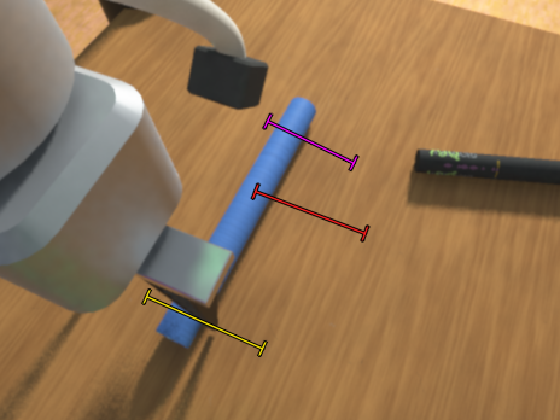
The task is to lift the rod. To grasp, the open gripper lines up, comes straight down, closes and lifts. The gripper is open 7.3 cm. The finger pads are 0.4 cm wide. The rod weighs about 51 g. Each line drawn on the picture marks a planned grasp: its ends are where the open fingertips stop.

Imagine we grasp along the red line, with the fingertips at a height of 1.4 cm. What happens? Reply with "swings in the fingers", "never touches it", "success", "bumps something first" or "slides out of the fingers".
bumps something first
